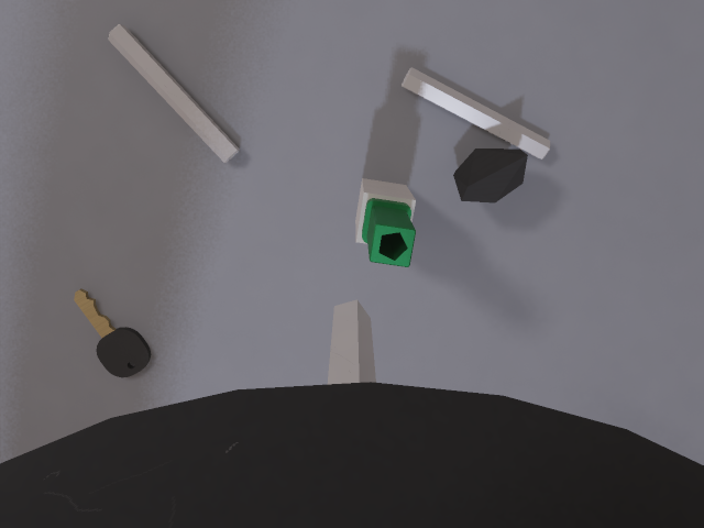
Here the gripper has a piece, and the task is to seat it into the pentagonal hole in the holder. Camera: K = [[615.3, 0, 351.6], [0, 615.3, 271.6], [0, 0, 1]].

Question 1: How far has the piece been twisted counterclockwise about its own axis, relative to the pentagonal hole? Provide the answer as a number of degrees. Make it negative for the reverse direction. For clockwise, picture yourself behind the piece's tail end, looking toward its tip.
7
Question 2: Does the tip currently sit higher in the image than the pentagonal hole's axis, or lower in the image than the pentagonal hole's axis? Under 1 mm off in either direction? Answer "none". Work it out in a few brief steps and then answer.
Tip at [350, 316], pentagonal hole at [392, 245]
Gap along the axis ≈ 58.5 mm
Pushed straight in, it lands at [350, 260]
Its miss has a component of 14.4 px down in the image
Scale that way ≈ 2.79 px/mm
Offset = 14.4 / 2.79 = 5.2 mm
Answer: Lower
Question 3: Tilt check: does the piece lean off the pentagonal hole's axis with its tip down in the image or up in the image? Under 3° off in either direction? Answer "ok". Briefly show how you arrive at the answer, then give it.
Tip at [350, 316]
30 mm back along its center line: [350, 365]
If it were straight, that would be at [350, 365]
The difference has a component of 0.0 px up in the image
At about 4.39 px/mm, that's 0.0 / 4.39 = 0.0 mm
Its tail end leans asin(0.0 / 30) = 0° that way
Answer: ok
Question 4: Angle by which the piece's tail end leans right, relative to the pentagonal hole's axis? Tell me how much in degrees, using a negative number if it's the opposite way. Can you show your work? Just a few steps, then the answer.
Tip at [350, 316]
30 mm back along its center line: [350, 365]
If it were straight, that would be at [350, 365]
The difference has a component of 0.0 px right
At about 4.75 px/mm, that's 0.0 / 4.75 = 0.0 mm
Its tail end leans asin(0.0 / 30) = 0° that way
Answer: 0
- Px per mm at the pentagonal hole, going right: 2.9
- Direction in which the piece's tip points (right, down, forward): [0.00, -0.27, 0.96]
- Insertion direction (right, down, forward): [0.00, -0.27, 0.96]
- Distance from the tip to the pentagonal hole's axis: 15.4 mm
